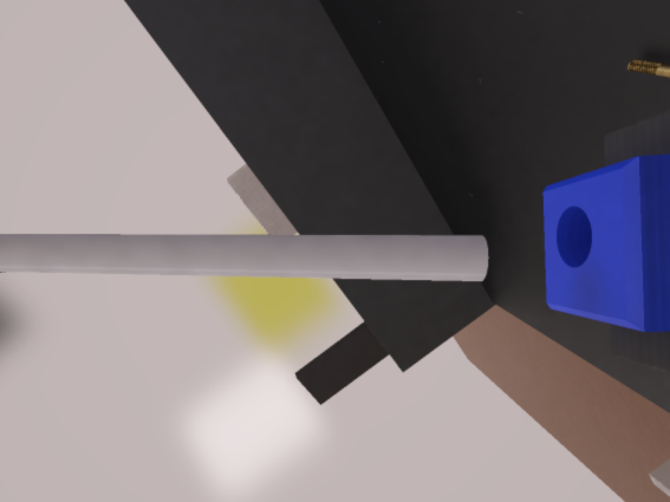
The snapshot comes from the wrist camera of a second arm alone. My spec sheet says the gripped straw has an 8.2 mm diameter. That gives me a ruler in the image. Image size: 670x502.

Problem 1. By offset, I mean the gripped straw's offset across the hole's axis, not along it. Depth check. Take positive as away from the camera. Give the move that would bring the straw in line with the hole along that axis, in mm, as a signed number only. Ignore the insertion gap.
+2.9
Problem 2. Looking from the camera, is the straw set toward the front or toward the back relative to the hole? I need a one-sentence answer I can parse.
It is set toward the front.
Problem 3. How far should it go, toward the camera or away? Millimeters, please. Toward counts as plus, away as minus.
-2.9 mm
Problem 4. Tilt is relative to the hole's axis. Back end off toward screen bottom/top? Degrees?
Toward screen top, 2.8°
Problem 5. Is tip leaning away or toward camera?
toward
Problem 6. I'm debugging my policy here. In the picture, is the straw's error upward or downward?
Downward
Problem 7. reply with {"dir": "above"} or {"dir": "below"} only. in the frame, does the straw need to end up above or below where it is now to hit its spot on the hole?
{"dir": "above"}
